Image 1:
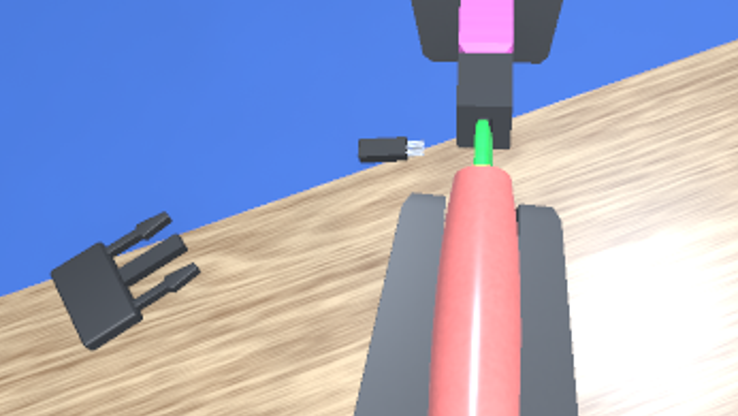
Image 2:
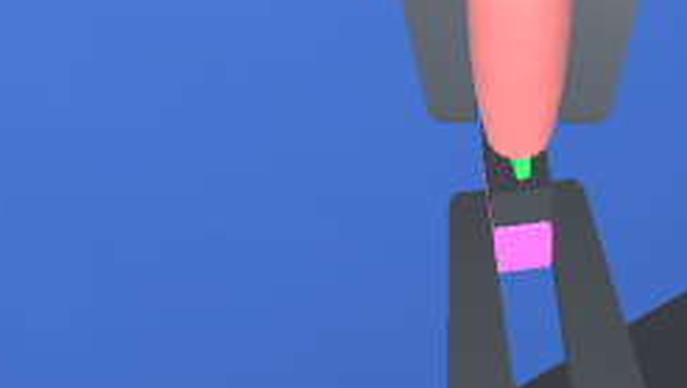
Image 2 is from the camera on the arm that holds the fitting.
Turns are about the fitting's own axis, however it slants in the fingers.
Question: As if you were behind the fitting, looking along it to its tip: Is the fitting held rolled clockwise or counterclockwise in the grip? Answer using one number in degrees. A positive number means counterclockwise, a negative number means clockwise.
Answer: 18.5
